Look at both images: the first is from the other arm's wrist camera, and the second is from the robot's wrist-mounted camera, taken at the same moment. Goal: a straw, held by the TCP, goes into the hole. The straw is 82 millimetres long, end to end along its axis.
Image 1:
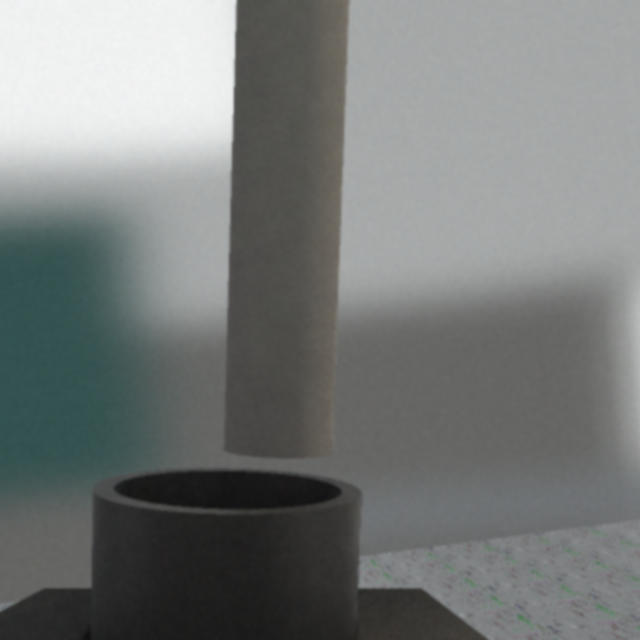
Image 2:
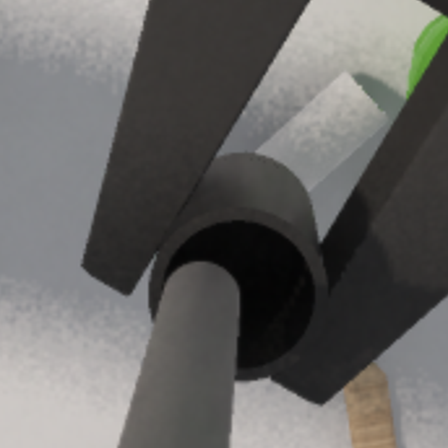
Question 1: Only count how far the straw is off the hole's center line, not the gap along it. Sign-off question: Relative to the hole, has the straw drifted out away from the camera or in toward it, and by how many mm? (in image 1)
Out away from the camera, 1.4 mm
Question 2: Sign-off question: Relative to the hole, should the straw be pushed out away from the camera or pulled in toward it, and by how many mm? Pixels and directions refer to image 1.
In toward the camera, 1.4 mm
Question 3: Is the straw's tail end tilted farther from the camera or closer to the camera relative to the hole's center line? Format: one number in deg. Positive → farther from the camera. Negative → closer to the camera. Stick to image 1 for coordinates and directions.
0
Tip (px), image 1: (278, 451)
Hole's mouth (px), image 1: (229, 487)
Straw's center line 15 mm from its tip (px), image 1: (285, 223)
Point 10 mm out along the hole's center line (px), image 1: (233, 333)
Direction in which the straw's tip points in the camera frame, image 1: [-0.04, 1.00, 0.08]
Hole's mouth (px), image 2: (238, 295)
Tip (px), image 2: (201, 299)
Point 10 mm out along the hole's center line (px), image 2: (236, 323)
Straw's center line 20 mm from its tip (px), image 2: (189, 362)
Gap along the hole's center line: 2.3 mm
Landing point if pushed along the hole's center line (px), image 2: (202, 293)
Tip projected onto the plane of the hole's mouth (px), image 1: (276, 484)
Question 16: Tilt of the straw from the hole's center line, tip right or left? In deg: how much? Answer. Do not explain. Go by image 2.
0 deg
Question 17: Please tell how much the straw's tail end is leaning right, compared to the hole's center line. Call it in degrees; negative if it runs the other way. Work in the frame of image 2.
0
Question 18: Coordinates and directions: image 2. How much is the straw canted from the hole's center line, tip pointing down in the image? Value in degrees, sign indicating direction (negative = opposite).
0
